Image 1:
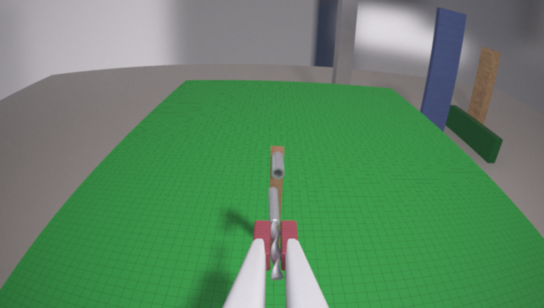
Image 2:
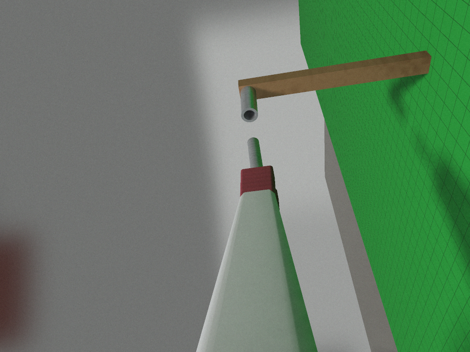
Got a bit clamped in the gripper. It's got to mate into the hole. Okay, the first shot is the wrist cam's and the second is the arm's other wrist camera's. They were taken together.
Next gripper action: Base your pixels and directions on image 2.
Tilt the bit's tail end 3° left, pivoting on its leading end. Shift the bit 1 mm left and 3 mm towards the camera. Then push it straight in.
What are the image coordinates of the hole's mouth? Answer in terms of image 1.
(278, 173)
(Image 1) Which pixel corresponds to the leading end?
(272, 190)
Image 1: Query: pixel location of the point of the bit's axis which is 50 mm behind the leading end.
(276, 264)
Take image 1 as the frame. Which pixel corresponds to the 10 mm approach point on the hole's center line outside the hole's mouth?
(278, 183)
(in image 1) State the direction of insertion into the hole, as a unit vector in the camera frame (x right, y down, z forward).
[-0.02, -0.47, 0.88]
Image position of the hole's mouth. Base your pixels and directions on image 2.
(249, 115)
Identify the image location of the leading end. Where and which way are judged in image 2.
(253, 141)
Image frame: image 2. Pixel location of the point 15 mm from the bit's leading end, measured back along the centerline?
(256, 163)
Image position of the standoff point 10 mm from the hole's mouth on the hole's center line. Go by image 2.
(250, 127)
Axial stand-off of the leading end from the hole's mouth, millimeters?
16 mm
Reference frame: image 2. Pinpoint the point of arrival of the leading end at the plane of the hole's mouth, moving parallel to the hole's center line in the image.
(251, 120)
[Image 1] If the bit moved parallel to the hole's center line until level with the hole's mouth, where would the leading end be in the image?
(272, 174)
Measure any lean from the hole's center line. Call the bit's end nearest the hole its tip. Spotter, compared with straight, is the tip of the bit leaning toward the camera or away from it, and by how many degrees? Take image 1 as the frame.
Toward the camera, 3°
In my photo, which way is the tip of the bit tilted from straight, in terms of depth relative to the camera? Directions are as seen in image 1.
Toward the camera
